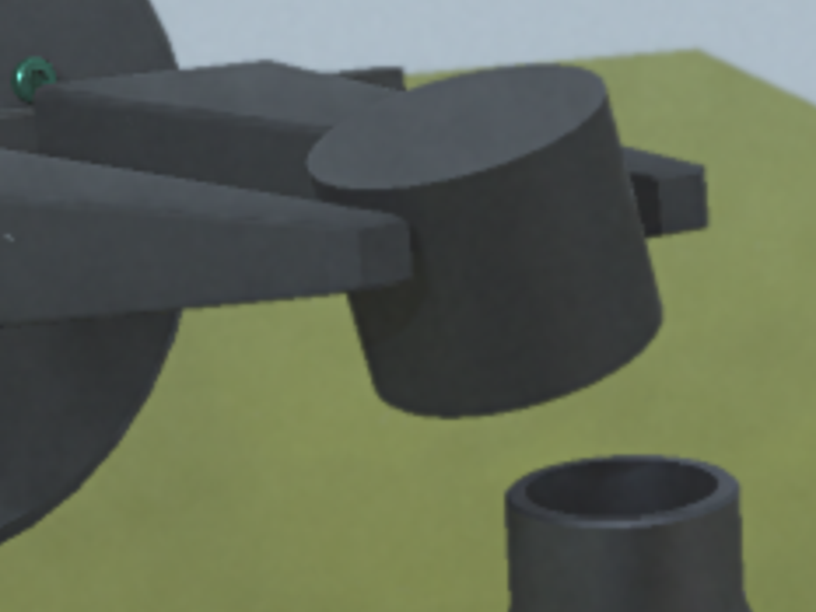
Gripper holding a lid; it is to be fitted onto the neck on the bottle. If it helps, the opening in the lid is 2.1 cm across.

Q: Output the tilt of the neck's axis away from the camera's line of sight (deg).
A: 73.0
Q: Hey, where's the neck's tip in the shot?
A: (621, 487)
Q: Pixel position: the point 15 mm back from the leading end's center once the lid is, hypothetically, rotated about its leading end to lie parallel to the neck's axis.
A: (509, 168)
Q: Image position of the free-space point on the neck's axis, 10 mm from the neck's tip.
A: (616, 368)
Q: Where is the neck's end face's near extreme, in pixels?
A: (625, 522)
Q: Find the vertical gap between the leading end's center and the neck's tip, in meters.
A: 0.011
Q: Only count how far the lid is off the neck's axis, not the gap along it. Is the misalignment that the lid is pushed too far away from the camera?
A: Yes
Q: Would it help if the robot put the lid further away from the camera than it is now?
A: No
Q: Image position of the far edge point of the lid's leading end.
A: (513, 292)
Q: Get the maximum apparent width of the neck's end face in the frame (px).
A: 236
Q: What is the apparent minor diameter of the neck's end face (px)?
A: 69
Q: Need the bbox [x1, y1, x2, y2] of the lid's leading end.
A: [374, 282, 664, 420]
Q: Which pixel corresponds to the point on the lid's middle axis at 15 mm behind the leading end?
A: (472, 182)
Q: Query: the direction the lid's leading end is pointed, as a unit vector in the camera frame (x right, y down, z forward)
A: [0.24, 0.90, 0.37]
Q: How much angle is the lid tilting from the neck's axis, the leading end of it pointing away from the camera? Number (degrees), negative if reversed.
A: 9.4
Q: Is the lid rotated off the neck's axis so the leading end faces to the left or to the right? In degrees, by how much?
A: 11.3° right
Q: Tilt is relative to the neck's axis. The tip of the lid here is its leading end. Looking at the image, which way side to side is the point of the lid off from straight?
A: Right
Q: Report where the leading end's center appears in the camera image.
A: (518, 348)
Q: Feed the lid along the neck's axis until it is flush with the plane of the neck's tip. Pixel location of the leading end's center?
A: (526, 482)
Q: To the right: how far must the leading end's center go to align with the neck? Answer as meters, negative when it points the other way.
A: 0.008
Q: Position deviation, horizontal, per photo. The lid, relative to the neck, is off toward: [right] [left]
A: Left
